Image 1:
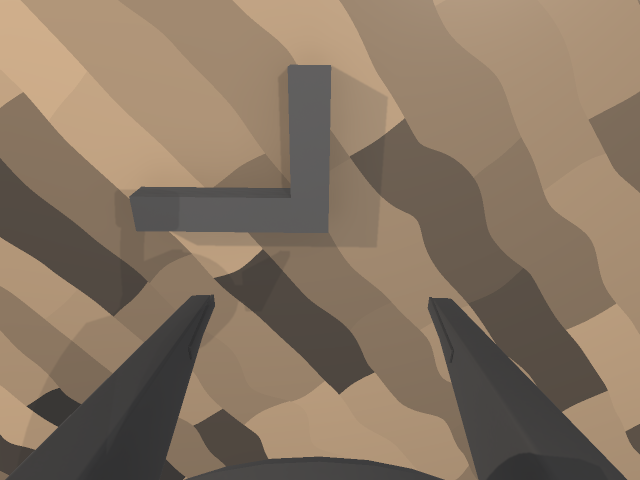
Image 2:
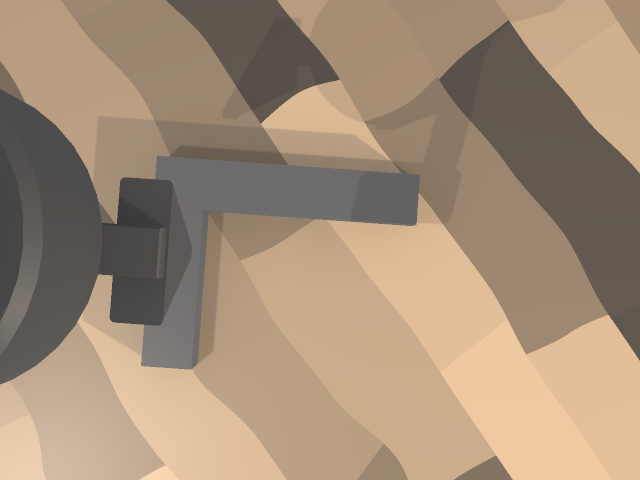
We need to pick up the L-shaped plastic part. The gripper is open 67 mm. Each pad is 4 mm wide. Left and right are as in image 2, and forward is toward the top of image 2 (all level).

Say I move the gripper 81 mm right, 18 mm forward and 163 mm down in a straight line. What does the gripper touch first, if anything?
The L-shaped plastic part
